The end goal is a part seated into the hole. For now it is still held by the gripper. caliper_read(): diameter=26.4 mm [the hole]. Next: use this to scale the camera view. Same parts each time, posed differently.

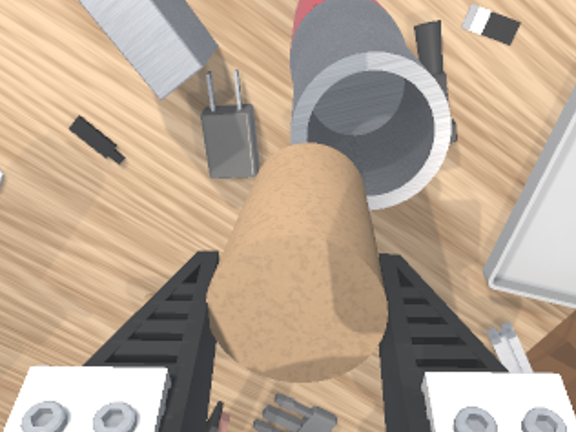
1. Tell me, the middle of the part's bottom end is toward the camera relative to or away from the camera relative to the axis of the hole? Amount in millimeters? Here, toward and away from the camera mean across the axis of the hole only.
10.1 mm away

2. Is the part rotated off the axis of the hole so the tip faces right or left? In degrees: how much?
3° right

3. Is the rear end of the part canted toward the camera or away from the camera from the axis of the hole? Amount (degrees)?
1° away
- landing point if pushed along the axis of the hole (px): (308, 192)
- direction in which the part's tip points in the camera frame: [0.05, -0.55, 0.84]

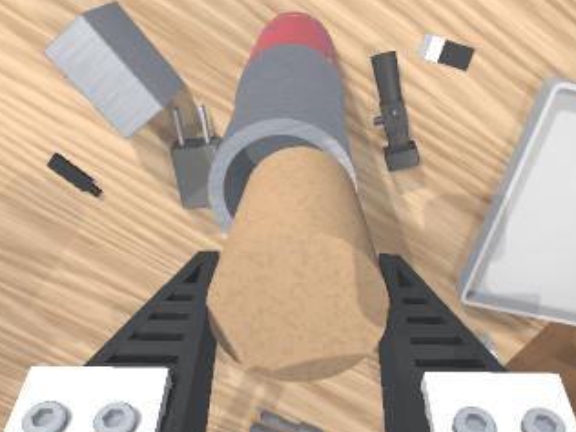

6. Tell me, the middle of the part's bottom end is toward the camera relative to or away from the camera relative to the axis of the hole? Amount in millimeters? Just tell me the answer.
0.3 mm toward

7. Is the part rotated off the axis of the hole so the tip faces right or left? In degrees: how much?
0°

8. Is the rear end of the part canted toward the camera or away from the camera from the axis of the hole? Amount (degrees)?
1° toward
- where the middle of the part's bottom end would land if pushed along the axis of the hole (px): (300, 192)
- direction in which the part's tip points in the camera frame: [0.00, -0.51, 0.86]
